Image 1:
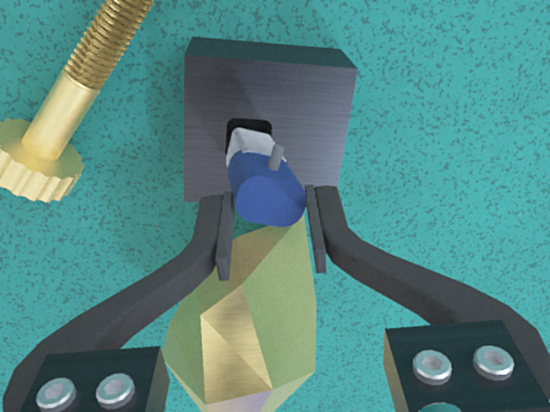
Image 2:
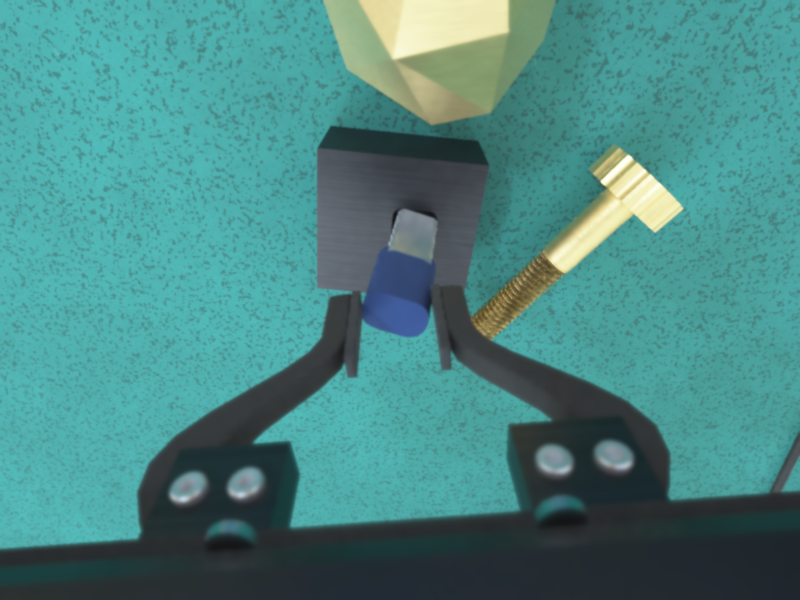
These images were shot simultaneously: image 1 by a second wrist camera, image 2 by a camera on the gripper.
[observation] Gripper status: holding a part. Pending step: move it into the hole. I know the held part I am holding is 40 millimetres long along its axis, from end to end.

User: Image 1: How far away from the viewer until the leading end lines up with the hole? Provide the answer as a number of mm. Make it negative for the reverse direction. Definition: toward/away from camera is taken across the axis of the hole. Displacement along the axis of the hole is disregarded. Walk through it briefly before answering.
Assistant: Image 1: leading end at [248, 149], hole at [248, 140]
Image 2: leading end at [413, 229], hole at [413, 231]
Let g be the gap along the axis, d the offset away from image 1's camera, and s the offset to the right in image 1
s ≈ -0.1 mm
In image 1 it looks 2.7 mm out along the axis: 0.37 g + 0.93 d = 2.7
In image 2 it looks -0.4 mm out along the axis: 0.42 g - 0.91 d = -0.4
Solving: g = 2.9 mm, d = 1.8 mm
Final answer: -1.8
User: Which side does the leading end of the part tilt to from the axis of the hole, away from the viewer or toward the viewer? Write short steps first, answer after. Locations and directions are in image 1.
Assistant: If it were straight, the part would be seen about 23° from end-on
It's seen about 18° from end-on
Its tail end leans 23 - 18 = 5° toward the viewer, so its leading end points away from the viewer
Final answer: Away
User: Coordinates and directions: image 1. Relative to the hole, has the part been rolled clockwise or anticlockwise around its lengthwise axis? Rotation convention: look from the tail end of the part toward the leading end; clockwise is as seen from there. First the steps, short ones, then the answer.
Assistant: Across its leading end, its midline runs from [229, 145] to [266, 153]
Matched to the hole, that would run from [229, 149] to [267, 150]
So it's rolled about 11° clockwise
Final answer: Clockwise
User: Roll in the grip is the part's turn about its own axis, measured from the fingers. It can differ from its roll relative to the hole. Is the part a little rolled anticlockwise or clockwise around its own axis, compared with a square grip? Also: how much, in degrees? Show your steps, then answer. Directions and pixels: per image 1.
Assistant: Across its leading end, its midline runs from [229, 145] to [266, 153]
Square in the fingers, that would run from [229, 152] to [267, 147]
So it's rolled about 20° clockwise
Final answer: Clockwise, 20°
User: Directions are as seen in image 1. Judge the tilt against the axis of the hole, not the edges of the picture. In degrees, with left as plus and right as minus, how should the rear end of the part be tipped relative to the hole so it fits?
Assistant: +7°
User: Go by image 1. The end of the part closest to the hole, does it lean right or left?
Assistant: It leans left.
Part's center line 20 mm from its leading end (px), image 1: [258, 172]
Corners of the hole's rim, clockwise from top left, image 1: [226, 117], [273, 120], [269, 162], [224, 159]
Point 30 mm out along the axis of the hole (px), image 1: [250, 185]
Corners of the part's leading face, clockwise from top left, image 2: [401, 207], [437, 219], [426, 250], [391, 239]
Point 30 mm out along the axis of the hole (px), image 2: [413, 281]
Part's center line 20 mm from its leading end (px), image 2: [405, 267]
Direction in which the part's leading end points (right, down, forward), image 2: [0.13, -0.62, 0.77]
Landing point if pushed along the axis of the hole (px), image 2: [413, 225]
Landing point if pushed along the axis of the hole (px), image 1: [248, 145]
